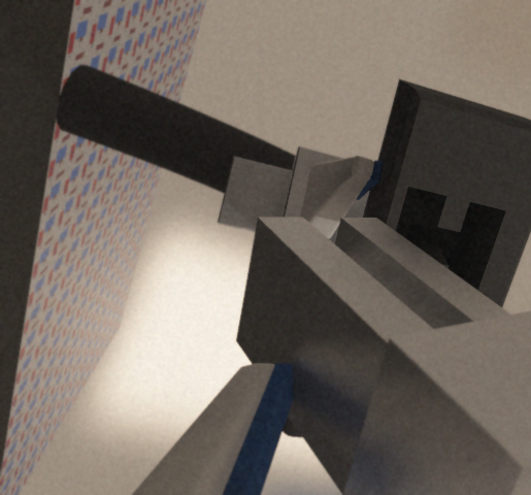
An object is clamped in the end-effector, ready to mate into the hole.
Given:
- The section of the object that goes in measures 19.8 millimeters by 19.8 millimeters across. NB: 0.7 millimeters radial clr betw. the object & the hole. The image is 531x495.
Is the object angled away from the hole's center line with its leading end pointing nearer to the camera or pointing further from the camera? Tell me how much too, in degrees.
nearer, 16°
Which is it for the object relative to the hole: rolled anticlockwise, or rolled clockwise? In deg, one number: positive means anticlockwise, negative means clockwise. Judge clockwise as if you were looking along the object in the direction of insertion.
1
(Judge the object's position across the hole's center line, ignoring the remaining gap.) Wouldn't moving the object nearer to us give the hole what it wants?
No
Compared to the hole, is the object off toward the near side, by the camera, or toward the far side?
Toward the near side, 10.9 mm.
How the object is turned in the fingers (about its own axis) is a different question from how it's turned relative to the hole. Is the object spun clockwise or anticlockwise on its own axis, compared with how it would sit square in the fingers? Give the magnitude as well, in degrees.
clockwise, 22°
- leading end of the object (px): [306, 274]
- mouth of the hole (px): [443, 246]
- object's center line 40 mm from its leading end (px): [485, 452]
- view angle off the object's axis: 41°
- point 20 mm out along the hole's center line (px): [465, 289]
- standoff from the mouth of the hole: 0.0230 m
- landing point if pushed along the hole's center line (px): [311, 225]
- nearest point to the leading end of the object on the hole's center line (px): [469, 297]
